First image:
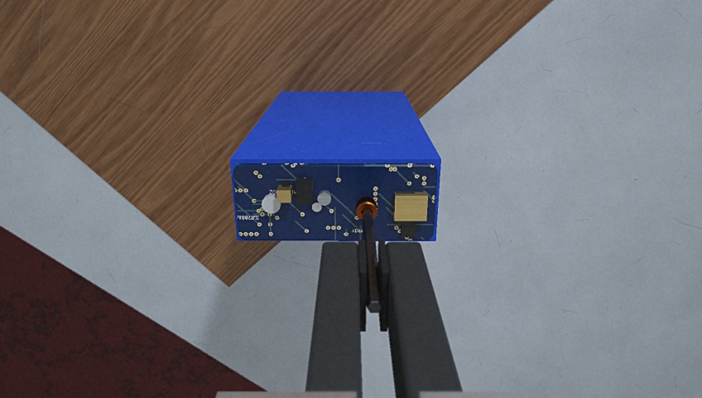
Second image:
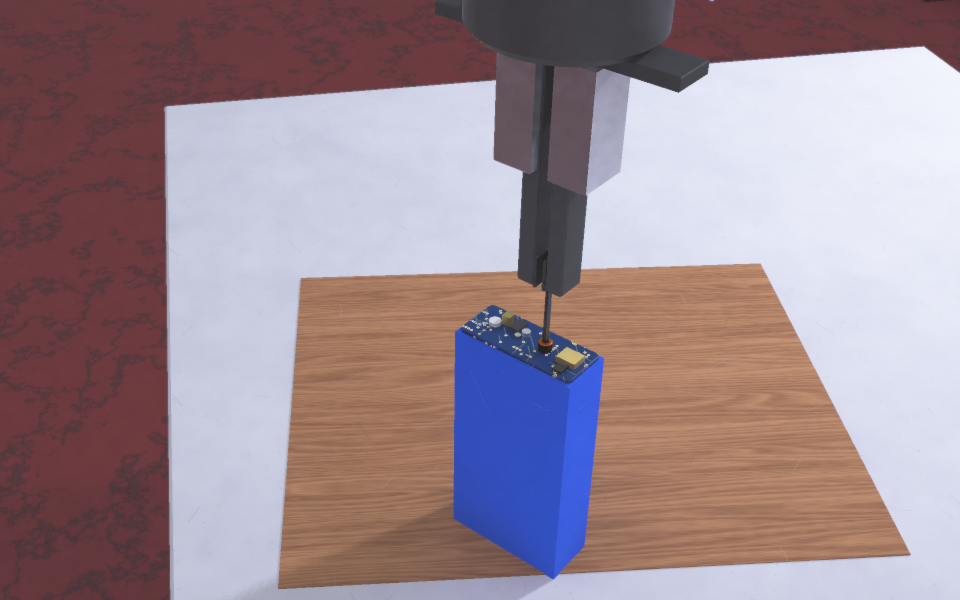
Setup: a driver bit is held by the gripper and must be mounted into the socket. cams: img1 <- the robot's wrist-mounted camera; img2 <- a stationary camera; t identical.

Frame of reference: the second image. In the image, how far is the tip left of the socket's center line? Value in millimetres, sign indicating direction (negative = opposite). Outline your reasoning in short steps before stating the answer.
Tip at (545, 338), socket at (545, 340)
Gap along the axis ≈ 1.3 mm
Pushed straight in, it lands at (545, 341)
Its miss has a component of 0.1 px right
Scale that way ≈ 2.2 px/mm
Offset = 0.1 / 2.2 = 0.0 mm
Final answer: 0.0

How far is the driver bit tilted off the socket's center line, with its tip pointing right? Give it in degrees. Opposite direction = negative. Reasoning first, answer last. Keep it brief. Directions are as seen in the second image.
Tip at (545, 338)
20 mm back along its center line: (548, 302)
If it were straight, that would be at (548, 303)
The difference has a component of 0.1 px right
At about 2.25 px/mm, that's 0.1 / 2.25 = 0.0 mm
Its rear end leans asin(0.0 / 20) = 0° that way
Final answer: 0

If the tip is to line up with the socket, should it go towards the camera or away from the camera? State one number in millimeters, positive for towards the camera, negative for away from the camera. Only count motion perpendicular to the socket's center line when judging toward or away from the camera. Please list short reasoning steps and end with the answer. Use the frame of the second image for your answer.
The second image: tip at (545, 338), socket at (545, 340)
The first image: tip at (367, 214), socket at (366, 212)
Let g be the gap along the axis, d the offset away from the second image's camera, and s the offset to the right in the second image
s ≈ 0.0 mm
In the second image it looks 1.0 mm out along the axis: 0.8 g + 0.61 d = 1.0
In the first image it looks 0.6 mm out along the axis: 0.39 g - 0.81 d - 0.44 s = 0.6
Solving: g = 1.3 mm, d = -0.1 mm
Final answer: -0.1

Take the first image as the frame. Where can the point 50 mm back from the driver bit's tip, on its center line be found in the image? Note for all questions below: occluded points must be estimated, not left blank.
(374, 304)

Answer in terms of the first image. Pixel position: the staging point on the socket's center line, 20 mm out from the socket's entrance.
(368, 240)

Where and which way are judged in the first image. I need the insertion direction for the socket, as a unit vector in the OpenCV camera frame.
[0.00, -0.36, 0.93]

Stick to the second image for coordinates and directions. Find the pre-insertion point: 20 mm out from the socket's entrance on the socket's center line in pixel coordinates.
(547, 305)

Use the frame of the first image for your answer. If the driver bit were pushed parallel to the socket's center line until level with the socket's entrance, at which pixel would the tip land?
(367, 212)

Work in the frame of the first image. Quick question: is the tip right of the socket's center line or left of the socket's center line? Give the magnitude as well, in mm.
right, 0.1 mm
